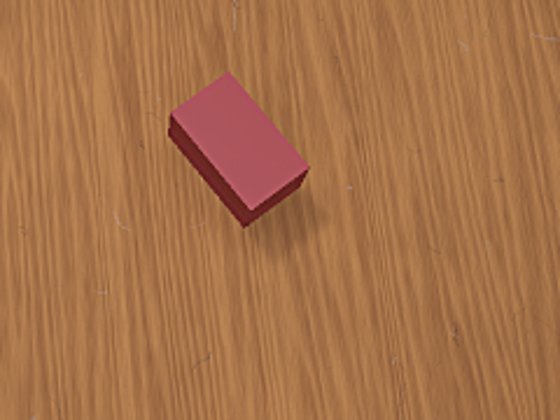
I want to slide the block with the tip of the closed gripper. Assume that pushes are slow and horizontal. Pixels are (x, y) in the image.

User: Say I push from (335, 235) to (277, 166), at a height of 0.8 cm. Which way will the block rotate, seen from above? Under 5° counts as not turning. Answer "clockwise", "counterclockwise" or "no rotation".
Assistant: counterclockwise
